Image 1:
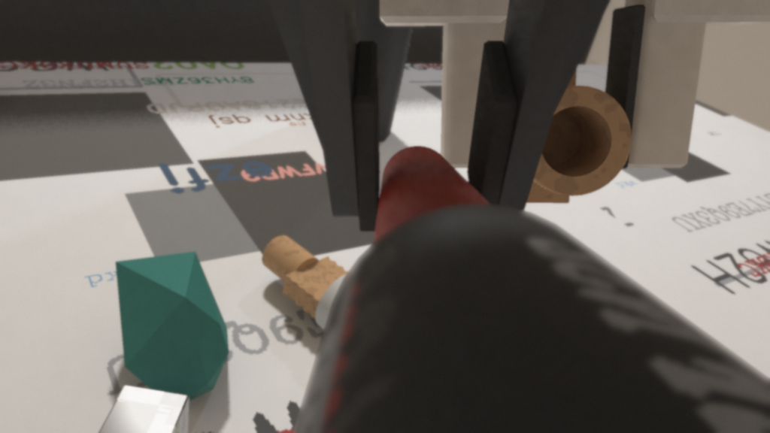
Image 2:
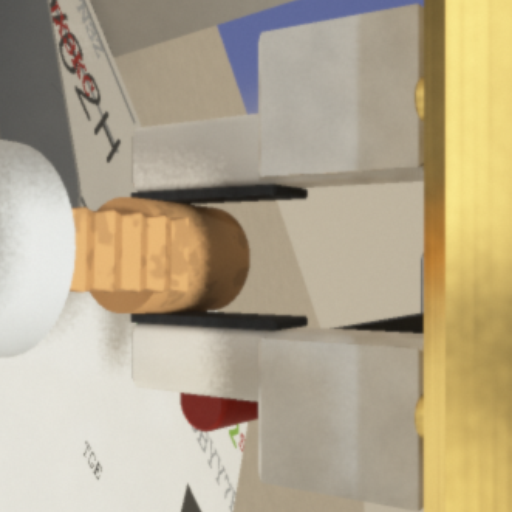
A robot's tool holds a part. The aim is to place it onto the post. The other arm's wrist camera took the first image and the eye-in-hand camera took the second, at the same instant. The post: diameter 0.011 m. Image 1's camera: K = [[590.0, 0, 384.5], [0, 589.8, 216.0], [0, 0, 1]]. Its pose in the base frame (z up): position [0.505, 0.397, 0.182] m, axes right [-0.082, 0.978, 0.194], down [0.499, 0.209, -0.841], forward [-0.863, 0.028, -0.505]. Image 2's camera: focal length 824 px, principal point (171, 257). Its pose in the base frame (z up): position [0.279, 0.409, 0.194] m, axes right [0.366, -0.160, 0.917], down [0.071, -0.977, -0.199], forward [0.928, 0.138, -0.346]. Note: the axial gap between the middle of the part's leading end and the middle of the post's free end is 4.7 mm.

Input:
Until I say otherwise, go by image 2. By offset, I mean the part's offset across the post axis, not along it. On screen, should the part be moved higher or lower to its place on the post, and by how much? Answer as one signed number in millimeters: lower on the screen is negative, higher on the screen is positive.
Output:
-24.8 mm

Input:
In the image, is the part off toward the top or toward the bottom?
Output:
Top

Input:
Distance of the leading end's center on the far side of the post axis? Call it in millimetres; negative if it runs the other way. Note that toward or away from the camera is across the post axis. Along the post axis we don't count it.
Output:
-9.4

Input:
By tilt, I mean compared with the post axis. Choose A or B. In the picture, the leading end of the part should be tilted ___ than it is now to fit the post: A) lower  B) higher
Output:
B

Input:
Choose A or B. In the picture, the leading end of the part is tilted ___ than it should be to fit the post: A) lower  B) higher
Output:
A

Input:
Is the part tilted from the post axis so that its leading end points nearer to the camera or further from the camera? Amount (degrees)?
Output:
0°
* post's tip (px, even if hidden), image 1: (417, 180)
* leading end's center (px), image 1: (575, 141)
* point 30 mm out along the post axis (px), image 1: (411, 162)
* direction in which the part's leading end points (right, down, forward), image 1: [-0.04, 0.18, -0.98]
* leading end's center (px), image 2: (209, 259)
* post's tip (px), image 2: (200, 402)
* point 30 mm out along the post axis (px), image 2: (78, 427)
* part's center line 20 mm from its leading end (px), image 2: (128, 255)
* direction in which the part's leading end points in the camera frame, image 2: [0.66, 0.03, 0.75]
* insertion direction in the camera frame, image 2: [0.65, 0.00, 0.76]
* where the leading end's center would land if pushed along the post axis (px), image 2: (225, 259)
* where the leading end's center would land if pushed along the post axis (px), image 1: (585, 143)
